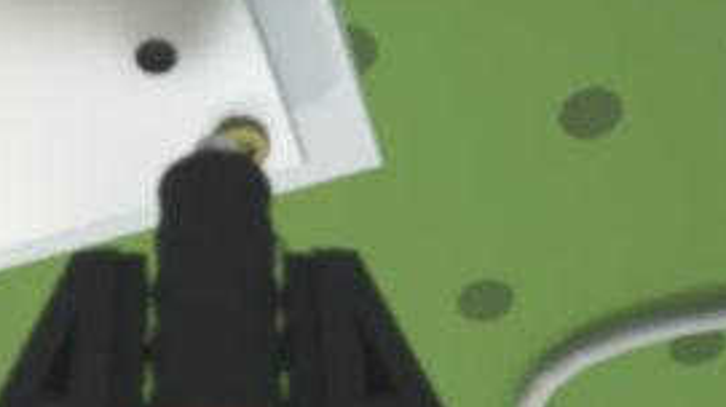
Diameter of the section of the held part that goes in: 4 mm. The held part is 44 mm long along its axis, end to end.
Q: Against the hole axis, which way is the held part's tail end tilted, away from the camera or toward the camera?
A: away
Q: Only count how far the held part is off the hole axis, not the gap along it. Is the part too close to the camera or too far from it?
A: Too far
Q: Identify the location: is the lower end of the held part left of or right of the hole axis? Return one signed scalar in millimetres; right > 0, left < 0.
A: 5.1
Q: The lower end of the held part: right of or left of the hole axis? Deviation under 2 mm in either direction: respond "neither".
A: right
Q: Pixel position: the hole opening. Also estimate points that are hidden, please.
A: (156, 57)
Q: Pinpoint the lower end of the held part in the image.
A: (213, 150)
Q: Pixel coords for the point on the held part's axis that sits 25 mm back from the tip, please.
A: (216, 386)
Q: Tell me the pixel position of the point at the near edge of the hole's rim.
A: (155, 38)
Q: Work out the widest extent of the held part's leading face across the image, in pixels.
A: 45 px
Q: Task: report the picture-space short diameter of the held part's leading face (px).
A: 35 px
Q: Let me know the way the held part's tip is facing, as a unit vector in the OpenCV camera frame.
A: [0.00, -0.51, 0.86]
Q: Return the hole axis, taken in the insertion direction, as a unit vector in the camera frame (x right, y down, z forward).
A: [-0.03, -0.47, 0.88]
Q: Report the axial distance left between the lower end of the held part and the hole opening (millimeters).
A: 11.0 mm
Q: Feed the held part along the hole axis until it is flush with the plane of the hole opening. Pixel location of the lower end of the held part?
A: (209, 79)
